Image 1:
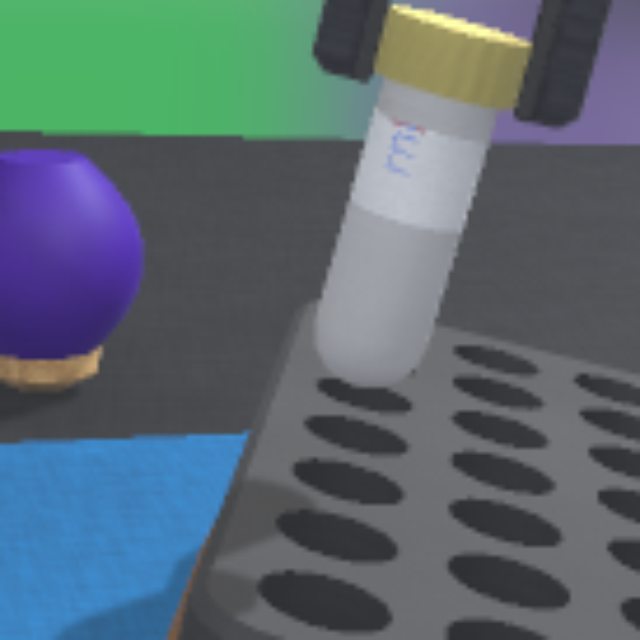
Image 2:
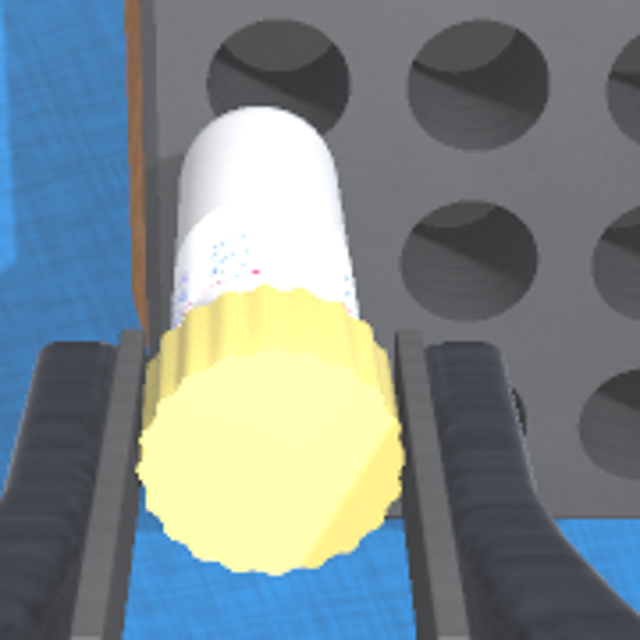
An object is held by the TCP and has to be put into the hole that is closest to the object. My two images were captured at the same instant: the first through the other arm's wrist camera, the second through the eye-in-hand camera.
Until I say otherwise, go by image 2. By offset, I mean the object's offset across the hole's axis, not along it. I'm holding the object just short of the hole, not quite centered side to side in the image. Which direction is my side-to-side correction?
Rightward.
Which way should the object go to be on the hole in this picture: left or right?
right
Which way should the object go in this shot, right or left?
It should go right.
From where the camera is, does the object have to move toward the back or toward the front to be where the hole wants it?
front
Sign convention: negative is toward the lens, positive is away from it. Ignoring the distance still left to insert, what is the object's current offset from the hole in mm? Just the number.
0.8
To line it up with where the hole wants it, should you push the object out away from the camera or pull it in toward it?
Pull in
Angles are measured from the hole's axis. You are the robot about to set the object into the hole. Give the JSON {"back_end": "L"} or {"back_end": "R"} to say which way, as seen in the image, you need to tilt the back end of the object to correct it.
{"back_end": "L"}
